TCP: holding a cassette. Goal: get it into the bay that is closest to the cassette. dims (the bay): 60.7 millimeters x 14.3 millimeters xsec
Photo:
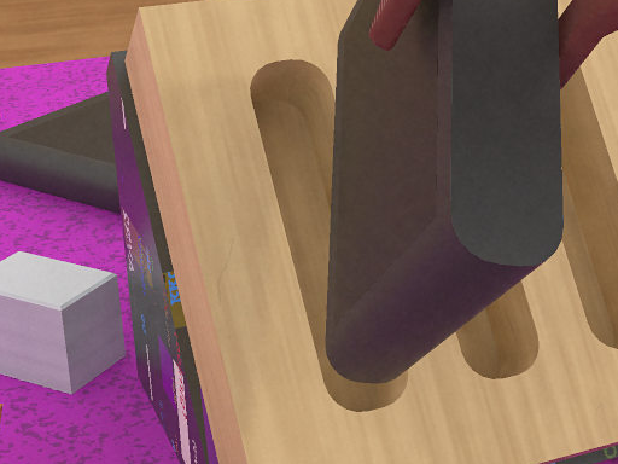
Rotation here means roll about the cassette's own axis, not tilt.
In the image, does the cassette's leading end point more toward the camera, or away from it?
Away
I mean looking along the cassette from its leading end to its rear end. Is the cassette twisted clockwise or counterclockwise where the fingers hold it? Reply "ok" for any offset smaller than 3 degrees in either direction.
Clockwise
